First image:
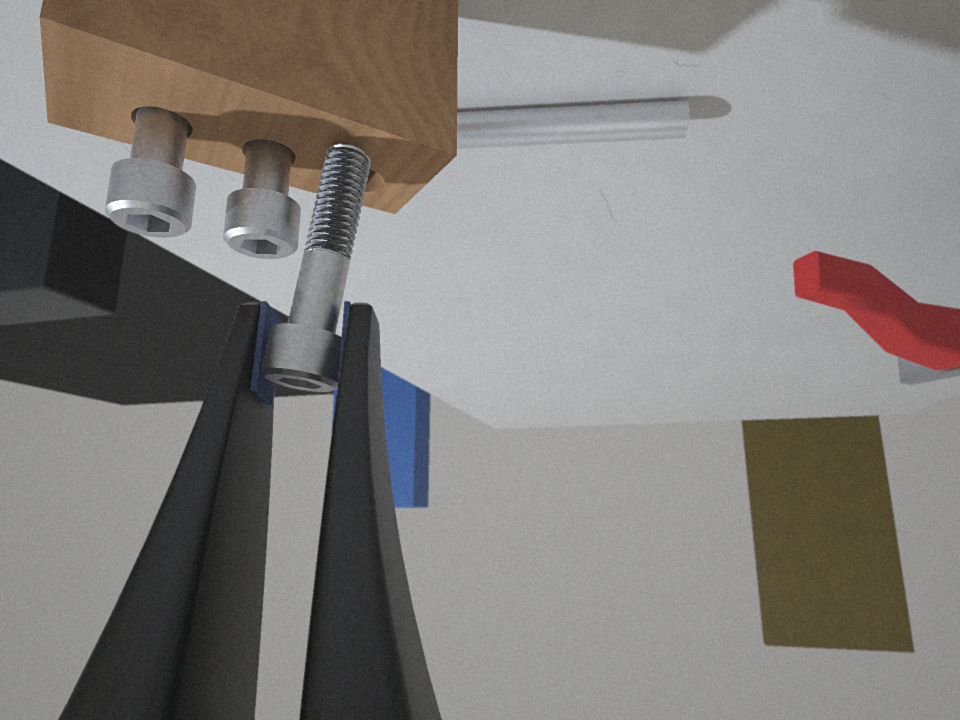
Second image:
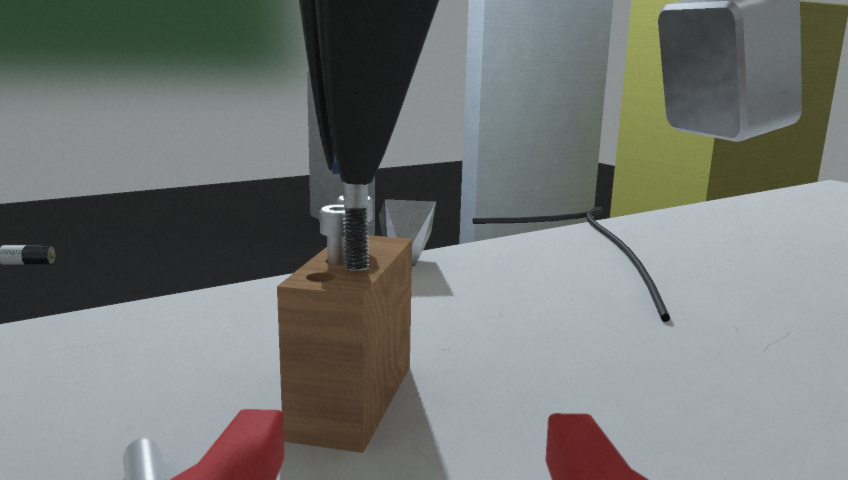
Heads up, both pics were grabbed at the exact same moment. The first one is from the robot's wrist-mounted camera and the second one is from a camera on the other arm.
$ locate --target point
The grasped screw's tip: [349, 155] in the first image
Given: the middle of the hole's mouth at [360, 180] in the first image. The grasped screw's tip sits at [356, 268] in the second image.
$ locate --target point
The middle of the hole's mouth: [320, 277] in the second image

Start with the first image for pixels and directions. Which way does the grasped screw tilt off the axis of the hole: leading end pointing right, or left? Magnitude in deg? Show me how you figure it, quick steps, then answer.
Leading end at [349, 155]
30 mm back along its center line: [314, 315]
If it were straight, that would be at [340, 318]
The difference has a component of 25.8 px left
At about 6.25 px/mm, that's 25.8 / 6.25 = 4.1 mm
Its back end leans asin(4.1 / 30) = 8° that way, so its leading end points right
Final answer: 8° right

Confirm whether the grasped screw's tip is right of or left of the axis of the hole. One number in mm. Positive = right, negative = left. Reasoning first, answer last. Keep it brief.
Leading end at [349, 155], hole at [360, 180]
Gap along the axis ≈ 1.7 mm
Pushed straight in, it lands at [349, 146]
Its miss has a component of 12.5 px left
Scale that way ≈ 5.51 px/mm
Offset = 12.5 / 5.51 = 2.3 mm
Final answer: -2.3

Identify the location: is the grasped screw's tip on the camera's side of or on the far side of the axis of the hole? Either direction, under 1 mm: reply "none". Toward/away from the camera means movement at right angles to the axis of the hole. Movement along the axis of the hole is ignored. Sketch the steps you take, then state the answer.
The first image: leading end at [349, 155], hole at [360, 180]
The second image: leading end at [356, 268], hole at [320, 277]
Let g be the gap along the axis, d the offset away from the first image's camera, and s the offset to the right in the first image
s ≈ -2.3 mm
In the first image it looks -4.0 mm out along the axis: 0.87 g + 0.49 d = -4.0
In the second image it looks 11.3 mm across the axis (right is positive): -1.0 d - 0.03 s = 11.3
Solving: g = 1.7 mm, d = -11.2 mm
Final answer: camera's side

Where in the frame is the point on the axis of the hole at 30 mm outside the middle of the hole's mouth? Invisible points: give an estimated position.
[353, 327]

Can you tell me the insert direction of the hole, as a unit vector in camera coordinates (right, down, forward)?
[0.00, -0.97, 0.24]

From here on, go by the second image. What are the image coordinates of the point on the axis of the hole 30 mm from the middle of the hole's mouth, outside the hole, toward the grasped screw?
[319, 182]

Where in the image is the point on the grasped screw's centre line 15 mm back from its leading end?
[356, 222]

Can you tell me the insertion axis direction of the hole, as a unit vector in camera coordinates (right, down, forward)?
[-0.02, 0.96, 0.28]

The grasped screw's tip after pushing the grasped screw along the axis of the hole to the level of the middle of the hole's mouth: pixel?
[356, 274]
